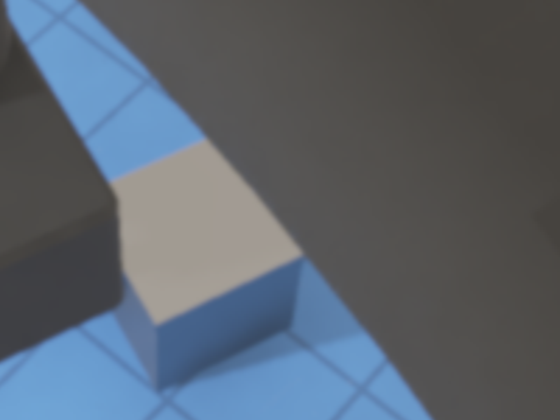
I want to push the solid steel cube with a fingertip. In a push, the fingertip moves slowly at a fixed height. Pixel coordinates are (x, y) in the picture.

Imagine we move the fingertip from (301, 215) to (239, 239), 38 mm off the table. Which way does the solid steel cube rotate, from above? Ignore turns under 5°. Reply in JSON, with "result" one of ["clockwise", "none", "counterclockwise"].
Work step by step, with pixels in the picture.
In the picture, it goes mostly left.
The center of mass is at (189, 263). Projected to the push's height, it's at (190, 254).
The push's line passes through the center of mass.
Pushing left, through the center of mass, slides it with almost no turn.
Answer: {"result": "none"}
